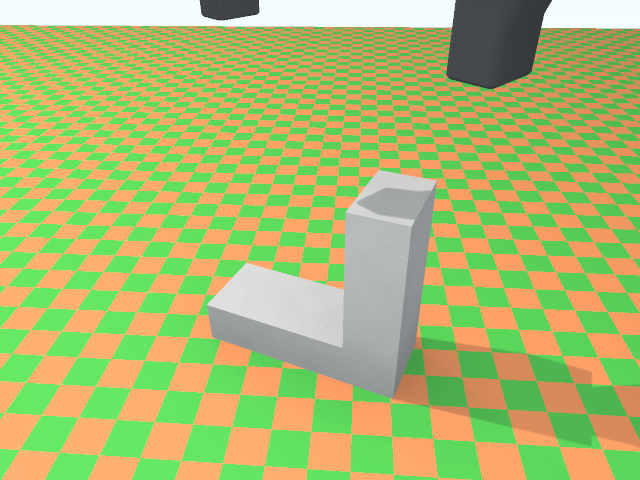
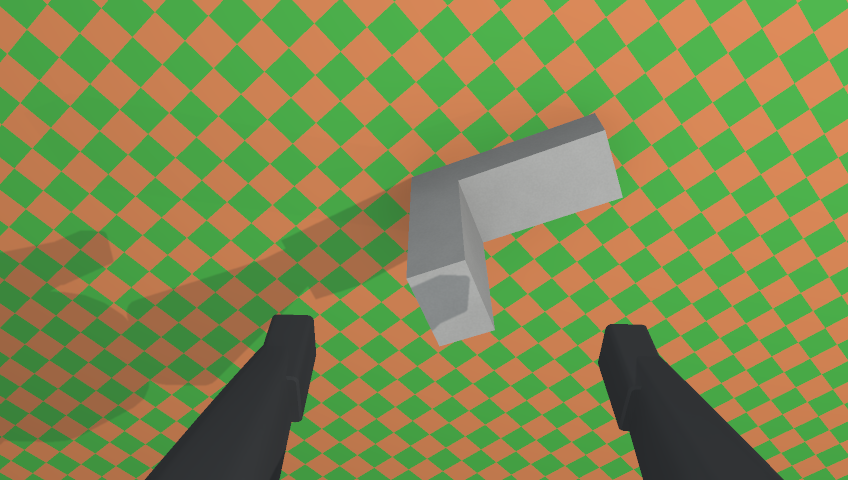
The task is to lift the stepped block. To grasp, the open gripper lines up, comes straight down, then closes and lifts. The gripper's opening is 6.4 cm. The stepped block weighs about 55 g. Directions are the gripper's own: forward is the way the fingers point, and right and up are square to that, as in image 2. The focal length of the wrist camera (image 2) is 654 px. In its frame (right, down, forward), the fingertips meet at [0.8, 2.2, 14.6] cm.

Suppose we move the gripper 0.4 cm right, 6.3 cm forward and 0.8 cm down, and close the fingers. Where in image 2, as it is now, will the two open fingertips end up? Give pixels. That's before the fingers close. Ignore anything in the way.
[359, 226] and [564, 232]

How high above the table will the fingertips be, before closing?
5.3 cm

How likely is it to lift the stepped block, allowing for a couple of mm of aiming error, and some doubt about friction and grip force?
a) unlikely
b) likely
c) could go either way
a

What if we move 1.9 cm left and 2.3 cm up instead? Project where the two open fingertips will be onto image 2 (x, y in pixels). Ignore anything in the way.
[215, 246] and [528, 255]
